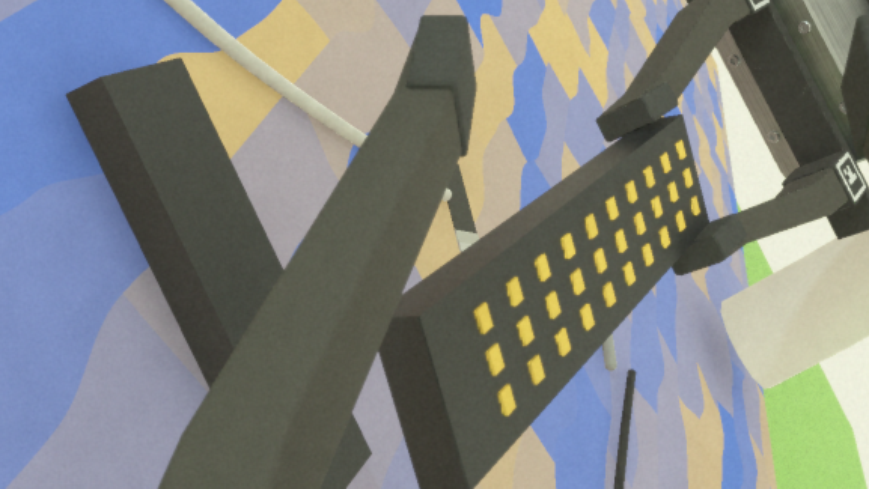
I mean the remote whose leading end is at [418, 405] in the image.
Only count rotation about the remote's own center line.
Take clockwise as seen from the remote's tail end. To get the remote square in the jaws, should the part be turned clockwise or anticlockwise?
clockwise
